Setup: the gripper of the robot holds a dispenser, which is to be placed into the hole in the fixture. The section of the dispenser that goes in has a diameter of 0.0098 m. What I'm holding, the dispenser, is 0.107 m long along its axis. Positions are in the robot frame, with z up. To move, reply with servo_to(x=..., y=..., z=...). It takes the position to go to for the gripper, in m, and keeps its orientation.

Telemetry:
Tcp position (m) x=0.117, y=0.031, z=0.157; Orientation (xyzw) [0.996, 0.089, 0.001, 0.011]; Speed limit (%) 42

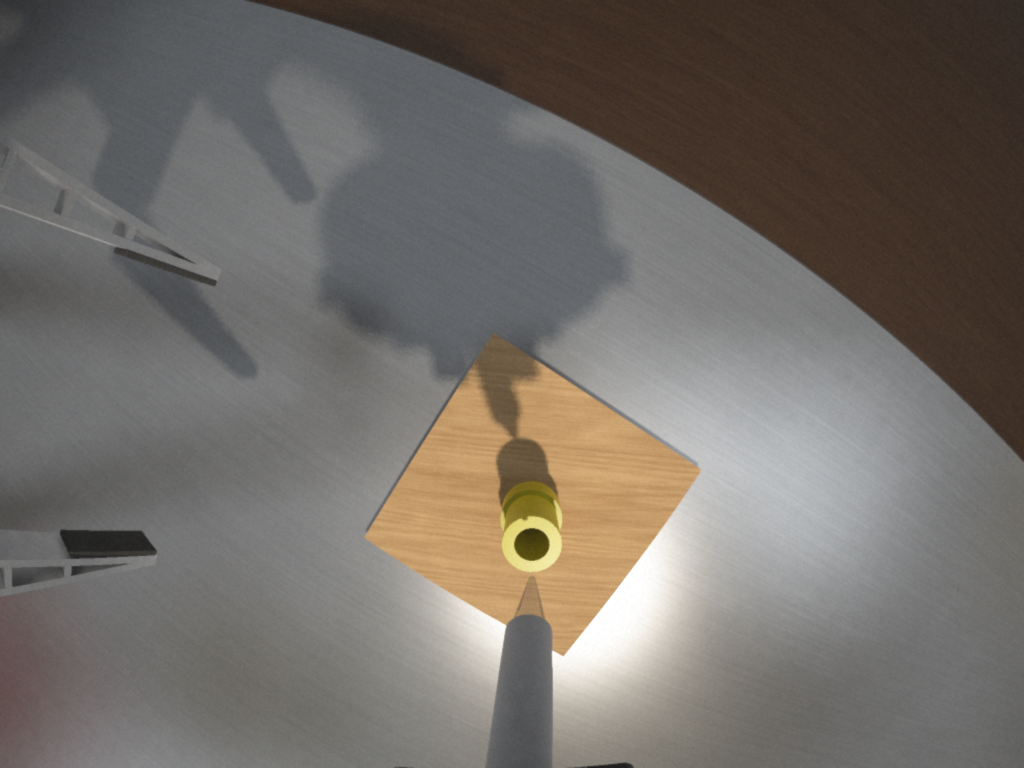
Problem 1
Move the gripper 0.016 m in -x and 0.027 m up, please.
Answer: servo_to(x=0.101, y=0.031, z=0.184)
